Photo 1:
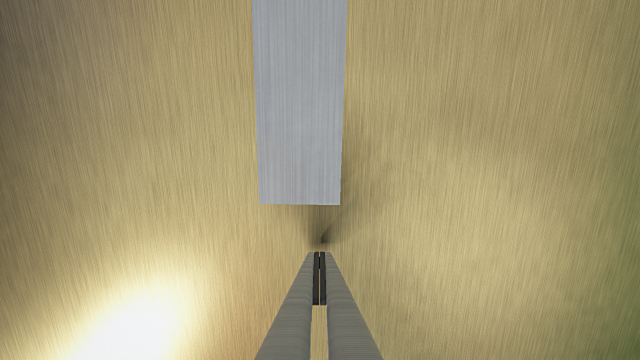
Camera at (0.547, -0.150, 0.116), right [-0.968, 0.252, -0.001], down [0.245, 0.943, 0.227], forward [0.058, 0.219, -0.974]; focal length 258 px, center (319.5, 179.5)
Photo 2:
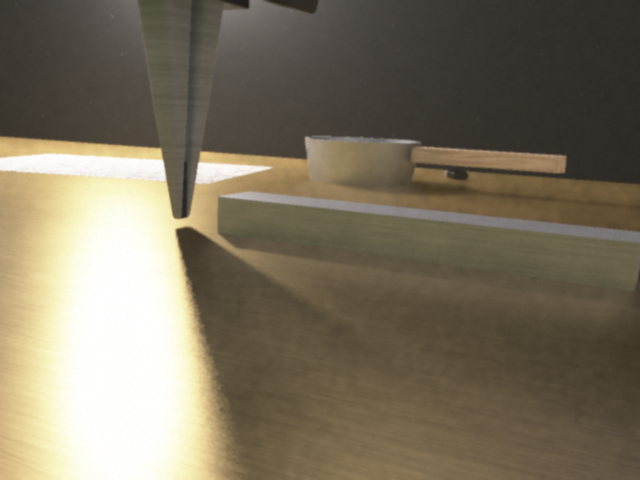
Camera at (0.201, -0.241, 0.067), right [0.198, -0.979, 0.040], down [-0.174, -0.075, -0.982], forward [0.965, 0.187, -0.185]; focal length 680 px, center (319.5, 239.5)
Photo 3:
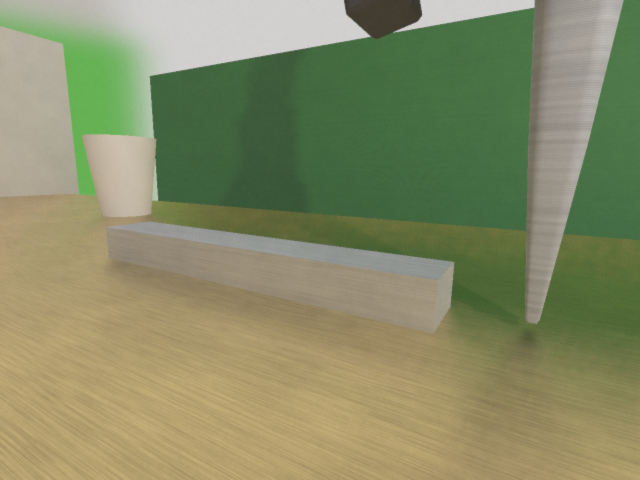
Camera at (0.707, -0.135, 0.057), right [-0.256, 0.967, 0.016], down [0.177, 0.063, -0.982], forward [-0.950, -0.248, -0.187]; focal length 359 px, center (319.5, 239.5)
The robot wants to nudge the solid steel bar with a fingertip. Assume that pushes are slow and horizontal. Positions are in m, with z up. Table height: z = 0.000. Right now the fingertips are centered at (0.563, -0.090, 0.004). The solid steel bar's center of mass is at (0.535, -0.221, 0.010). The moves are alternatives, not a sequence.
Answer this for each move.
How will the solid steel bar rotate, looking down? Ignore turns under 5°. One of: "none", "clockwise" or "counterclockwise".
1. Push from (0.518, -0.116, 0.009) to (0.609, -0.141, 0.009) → clockwise
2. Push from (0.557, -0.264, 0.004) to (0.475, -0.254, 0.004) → clockwise
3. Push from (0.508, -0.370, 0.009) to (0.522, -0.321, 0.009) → none
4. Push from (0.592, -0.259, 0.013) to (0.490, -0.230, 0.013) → clockwise
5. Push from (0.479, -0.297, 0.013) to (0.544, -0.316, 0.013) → counterclockwise
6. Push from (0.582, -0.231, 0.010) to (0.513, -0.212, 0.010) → counterclockwise
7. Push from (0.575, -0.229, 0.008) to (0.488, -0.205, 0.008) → counterclockwise
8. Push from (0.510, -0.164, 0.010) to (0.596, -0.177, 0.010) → clockwise
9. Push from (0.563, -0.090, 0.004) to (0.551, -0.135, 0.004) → none
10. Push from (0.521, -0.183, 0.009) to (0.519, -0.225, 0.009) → none
